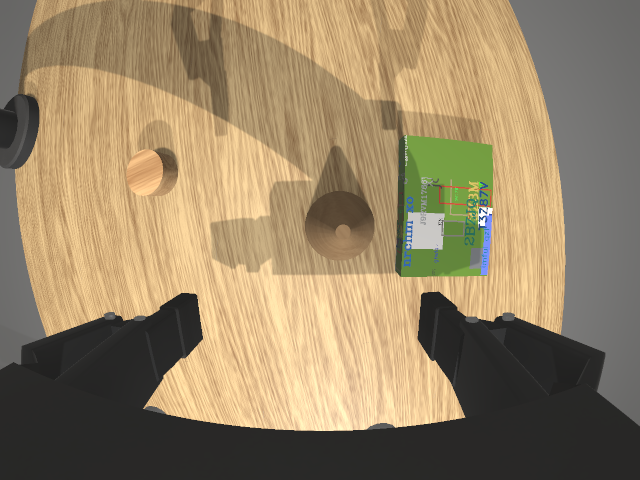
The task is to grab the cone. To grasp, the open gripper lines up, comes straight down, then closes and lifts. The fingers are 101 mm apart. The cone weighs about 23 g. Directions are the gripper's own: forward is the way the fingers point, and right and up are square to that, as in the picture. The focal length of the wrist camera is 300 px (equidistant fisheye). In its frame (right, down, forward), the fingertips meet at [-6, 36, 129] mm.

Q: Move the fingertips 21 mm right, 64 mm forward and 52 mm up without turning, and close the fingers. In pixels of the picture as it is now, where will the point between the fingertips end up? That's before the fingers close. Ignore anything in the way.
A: [346, 200]

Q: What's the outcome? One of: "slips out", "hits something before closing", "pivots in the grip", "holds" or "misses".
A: slips out

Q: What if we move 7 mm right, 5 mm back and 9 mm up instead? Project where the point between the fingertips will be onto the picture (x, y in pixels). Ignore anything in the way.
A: [322, 304]

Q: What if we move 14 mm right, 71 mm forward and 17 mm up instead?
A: [334, 255]
